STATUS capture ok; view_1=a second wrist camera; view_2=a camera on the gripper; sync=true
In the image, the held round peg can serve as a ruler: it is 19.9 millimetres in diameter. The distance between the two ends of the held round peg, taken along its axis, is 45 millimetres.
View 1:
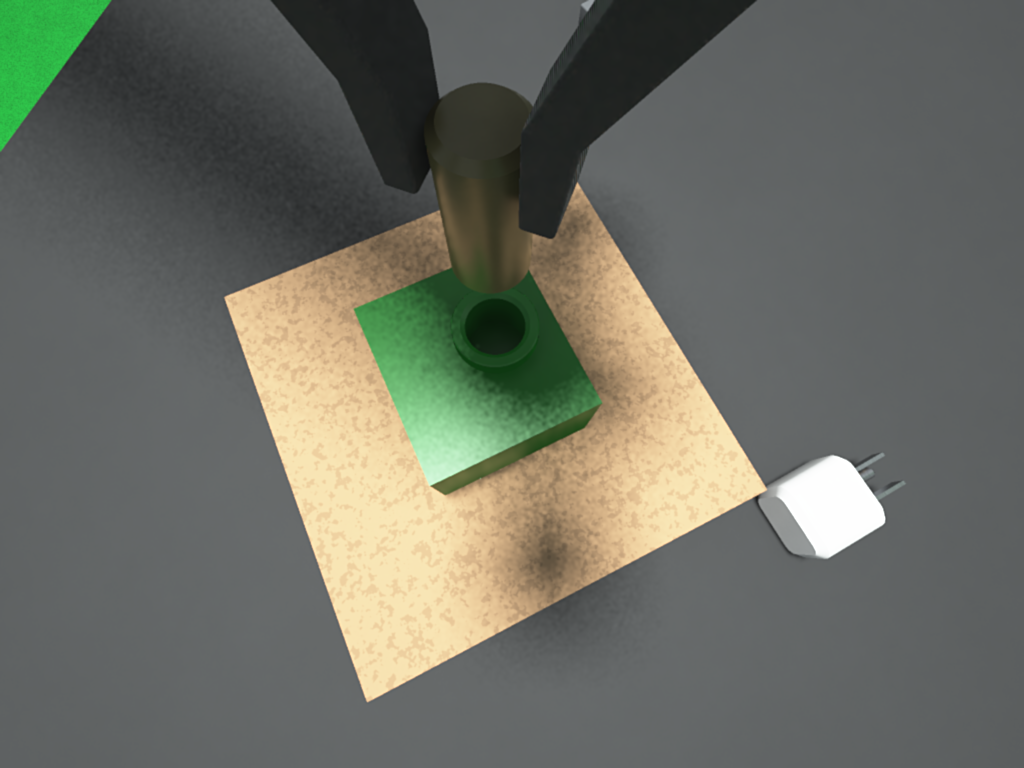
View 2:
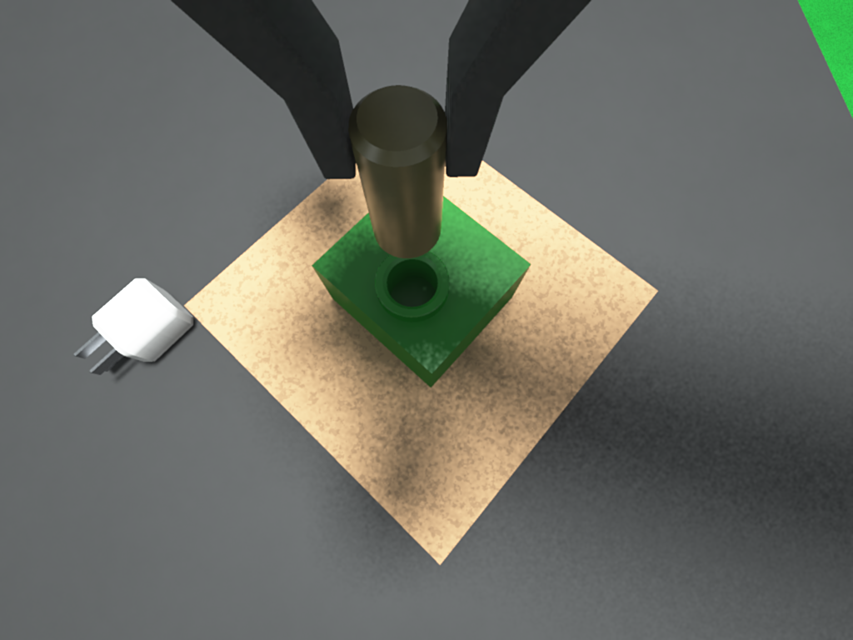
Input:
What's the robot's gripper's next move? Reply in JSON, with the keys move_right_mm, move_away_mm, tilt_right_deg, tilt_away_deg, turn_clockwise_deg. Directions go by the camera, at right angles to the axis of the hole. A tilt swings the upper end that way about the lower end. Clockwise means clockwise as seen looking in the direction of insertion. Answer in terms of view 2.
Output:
{"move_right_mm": 0.0, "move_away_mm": 0.0, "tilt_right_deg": 0, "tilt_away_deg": 0, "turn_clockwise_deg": 0}
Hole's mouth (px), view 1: (495, 324)
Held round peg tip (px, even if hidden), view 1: (490, 261)
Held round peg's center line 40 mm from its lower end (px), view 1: (483, 142)
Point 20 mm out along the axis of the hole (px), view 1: (493, 296)
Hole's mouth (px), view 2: (412, 281)
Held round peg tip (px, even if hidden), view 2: (407, 230)
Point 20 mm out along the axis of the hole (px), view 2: (410, 259)
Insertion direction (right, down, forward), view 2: [0.00, 0.29, 0.96]
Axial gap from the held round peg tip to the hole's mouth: 40 mm
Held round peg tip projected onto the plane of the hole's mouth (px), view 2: (412, 281)
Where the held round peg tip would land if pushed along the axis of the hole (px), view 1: (495, 324)
